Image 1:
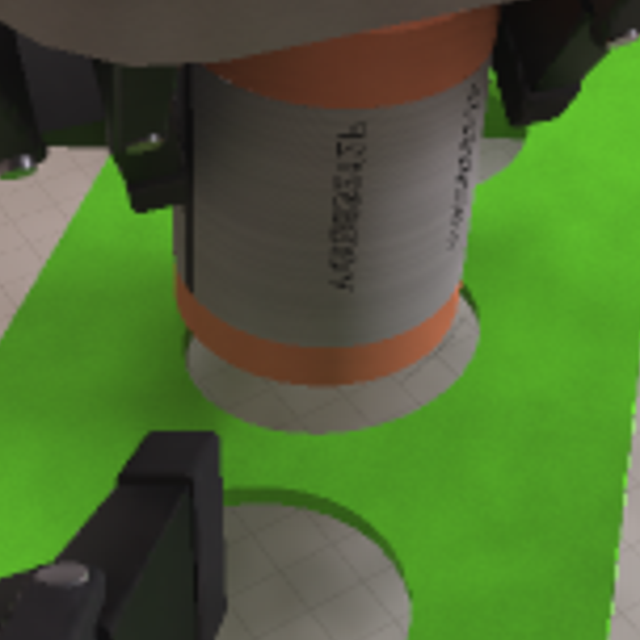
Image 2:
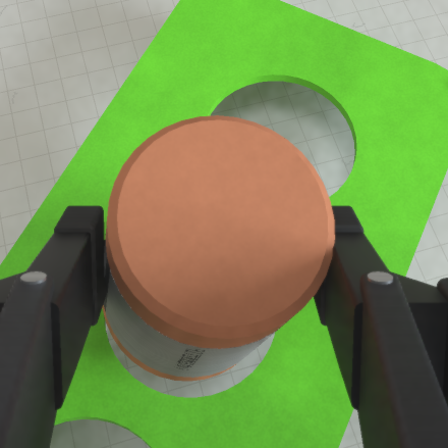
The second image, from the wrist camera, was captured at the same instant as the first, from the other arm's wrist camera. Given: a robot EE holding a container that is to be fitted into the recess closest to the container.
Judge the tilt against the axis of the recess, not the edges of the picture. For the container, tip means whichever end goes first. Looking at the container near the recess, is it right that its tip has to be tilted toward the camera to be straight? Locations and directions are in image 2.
Yes
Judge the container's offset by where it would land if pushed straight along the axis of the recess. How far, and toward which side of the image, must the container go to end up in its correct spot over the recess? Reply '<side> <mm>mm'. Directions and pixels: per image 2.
right 1.5mm
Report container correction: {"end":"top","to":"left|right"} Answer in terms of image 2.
{"end":"top","to":"left"}
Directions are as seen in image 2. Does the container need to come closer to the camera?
Yes.
